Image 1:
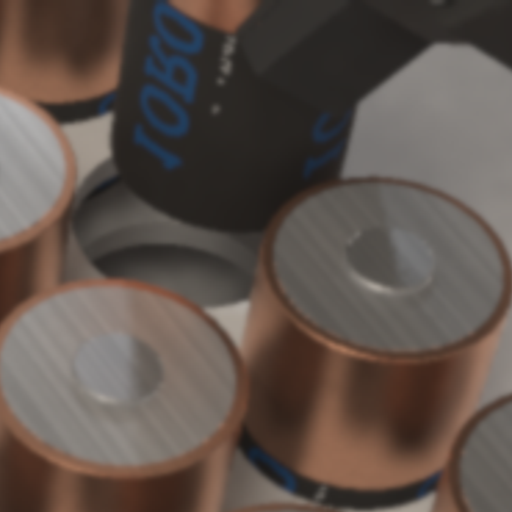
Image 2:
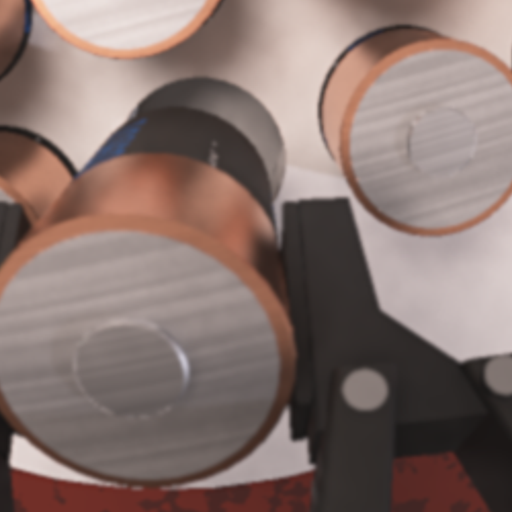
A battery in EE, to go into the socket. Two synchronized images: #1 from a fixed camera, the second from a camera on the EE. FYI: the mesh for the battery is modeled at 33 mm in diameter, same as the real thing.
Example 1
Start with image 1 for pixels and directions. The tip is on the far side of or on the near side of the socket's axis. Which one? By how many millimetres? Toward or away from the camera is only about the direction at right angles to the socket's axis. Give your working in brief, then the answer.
Image 1: tip at (226, 150), socket at (187, 222)
Image 2: tip at (178, 197), socket at (200, 161)
Let g be the gap along the axis, d the offset away from image 1's camera, and s the offset to the right in image 1
s ≈ 3.5 mm
In image 1 it looks 10.7 mm out along the axis: 0.71 g + 0.7 d = 10.7
In image 2 it looks -2.4 mm across the axis (right is positive): 0.97 d - 0.23 s = -2.4
Solving: g = 16.7 mm, d = -1.6 mm
Answer: Near side, 1.6 mm

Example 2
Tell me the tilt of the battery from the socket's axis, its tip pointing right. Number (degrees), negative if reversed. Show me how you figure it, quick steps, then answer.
Tip at (226, 150)
20 mm back along its center line: (247, 41)
If it were straight, that would be at (247, 41)
The difference has a component of 0.0 px left
At about 7.48 px/mm, that's 0.0 / 7.48 = 0.0 mm
Its back end leans asin(0.0 / 20) = 0° that way
Answer: 0

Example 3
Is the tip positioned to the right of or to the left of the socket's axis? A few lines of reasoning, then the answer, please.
Tip at (226, 150), socket at (187, 222)
Gap along the axis ≈ 16.8 mm
Pushed straight in, it lands at (210, 234)
Its miss has a component of 24.5 px right
Scale that way ≈ 6.92 px/mm
Offset = 24.5 / 6.92 = 3.5 mm
Answer: Right
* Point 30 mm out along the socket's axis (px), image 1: (215, 67)
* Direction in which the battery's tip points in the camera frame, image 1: [-0.03, 0.58, 0.81]
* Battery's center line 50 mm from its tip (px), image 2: (144, 320)
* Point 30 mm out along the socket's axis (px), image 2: (190, 206)
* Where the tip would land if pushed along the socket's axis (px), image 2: (185, 173)

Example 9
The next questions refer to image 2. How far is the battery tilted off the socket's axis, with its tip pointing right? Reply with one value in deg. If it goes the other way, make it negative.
0
